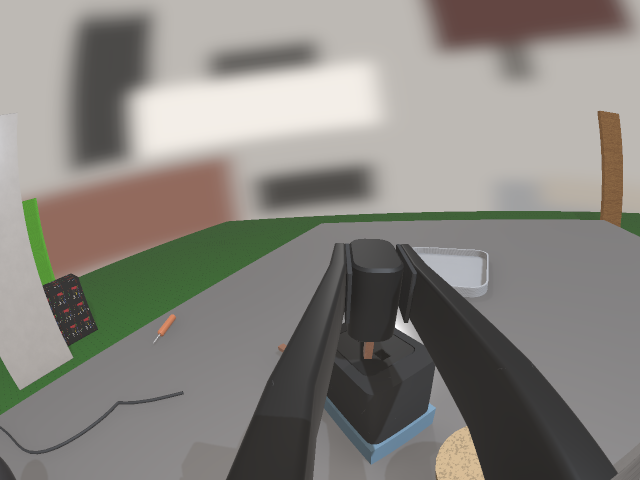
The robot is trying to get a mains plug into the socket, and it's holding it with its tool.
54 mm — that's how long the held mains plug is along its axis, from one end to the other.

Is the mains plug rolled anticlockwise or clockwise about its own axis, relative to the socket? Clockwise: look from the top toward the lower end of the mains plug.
Clockwise

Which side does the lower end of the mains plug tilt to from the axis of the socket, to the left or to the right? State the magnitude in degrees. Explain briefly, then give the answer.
Lower end at [365, 342]
50 mm back along its center line: [373, 260]
If it were straight, that would be at [360, 257]
The difference has a component of 13.1 px to the right
At about 2.1 px/mm, that's 13.1 / 2.1 = 6.2 mm
Its top leans asin(6.2 / 50) = 7° that way, so its lower end points to the left
=> Left, 7°

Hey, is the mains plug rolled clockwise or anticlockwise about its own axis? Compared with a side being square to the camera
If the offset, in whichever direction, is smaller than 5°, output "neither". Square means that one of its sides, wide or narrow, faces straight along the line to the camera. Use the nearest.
Anticlockwise

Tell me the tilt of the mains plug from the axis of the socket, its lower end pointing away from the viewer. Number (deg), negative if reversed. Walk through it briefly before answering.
If it were straight, the mains plug would be seen about 53° from end-on
It's seen about 49° from end-on
Its top leans 53 - 49 = 4° toward the viewer, so its lower end points away from the viewer
=> 4
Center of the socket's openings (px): [369, 345]
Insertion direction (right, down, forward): [0.12, 0.96, 0.25]
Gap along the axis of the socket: 3.0 mm
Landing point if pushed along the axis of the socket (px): [365, 346]
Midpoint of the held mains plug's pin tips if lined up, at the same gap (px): [369, 341]
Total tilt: 8°
